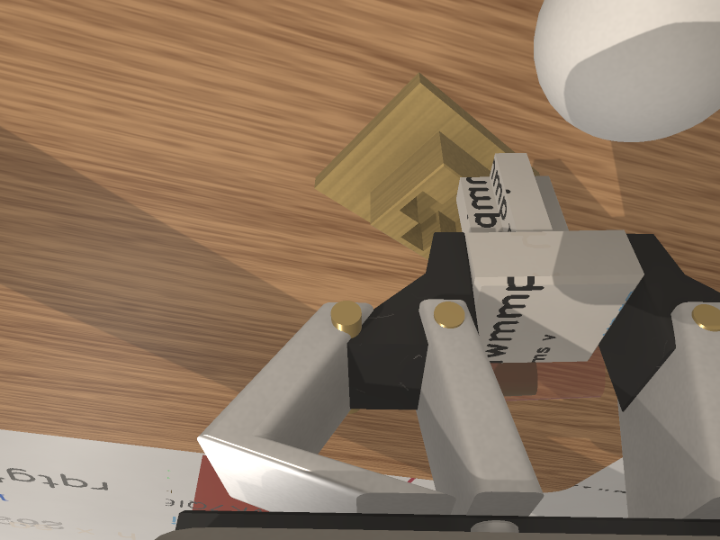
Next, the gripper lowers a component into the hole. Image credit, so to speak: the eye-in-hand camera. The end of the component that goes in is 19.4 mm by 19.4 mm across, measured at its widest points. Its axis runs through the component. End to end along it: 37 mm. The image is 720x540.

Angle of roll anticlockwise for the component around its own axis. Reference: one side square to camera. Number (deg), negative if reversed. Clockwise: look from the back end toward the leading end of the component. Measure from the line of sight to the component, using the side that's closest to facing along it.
-22

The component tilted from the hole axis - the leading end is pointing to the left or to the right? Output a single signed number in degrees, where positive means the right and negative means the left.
-2

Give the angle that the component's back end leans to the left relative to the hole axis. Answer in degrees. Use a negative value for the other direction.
-2

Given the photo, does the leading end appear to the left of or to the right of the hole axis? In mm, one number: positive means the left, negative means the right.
-15

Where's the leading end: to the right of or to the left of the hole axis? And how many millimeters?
15 mm right

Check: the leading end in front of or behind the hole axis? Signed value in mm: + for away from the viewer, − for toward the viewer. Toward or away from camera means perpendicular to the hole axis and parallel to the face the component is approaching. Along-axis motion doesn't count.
-8

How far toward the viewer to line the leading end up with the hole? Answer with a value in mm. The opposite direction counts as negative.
-8

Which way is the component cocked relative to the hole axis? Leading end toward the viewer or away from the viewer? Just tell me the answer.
Toward

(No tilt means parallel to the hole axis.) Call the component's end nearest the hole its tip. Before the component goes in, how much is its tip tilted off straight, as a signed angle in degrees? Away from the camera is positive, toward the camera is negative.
-2°
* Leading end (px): (501, 187)
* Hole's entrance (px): (441, 221)
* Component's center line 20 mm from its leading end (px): (520, 256)
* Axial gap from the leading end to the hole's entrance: 1 mm
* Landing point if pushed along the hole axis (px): (500, 183)
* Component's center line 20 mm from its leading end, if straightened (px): (517, 254)
